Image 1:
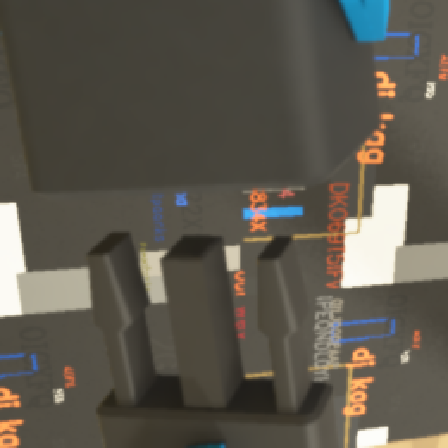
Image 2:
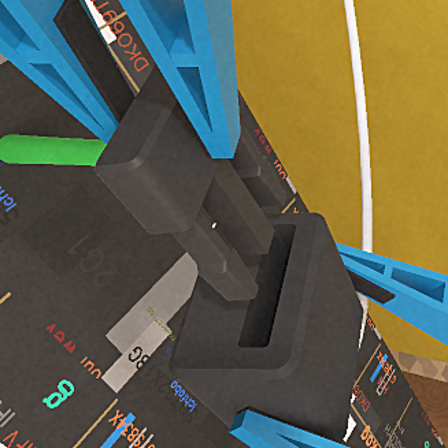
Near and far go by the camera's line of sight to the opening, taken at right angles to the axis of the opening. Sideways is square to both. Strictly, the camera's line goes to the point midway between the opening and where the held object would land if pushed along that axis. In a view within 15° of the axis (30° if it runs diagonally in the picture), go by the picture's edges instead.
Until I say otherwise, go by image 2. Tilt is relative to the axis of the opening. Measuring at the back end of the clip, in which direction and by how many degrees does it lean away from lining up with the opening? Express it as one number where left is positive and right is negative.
+3°
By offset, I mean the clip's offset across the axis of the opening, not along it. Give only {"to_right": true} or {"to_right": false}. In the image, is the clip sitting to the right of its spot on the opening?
{"to_right": true}
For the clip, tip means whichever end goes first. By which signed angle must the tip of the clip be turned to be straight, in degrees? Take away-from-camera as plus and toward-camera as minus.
+8°
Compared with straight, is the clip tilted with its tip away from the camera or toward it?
It's tilted with its tip toward the camera.
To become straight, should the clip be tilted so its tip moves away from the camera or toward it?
It should be tilted so its tip moves away from the camera.
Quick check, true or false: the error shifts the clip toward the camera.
False
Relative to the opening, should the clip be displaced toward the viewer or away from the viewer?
Toward the viewer
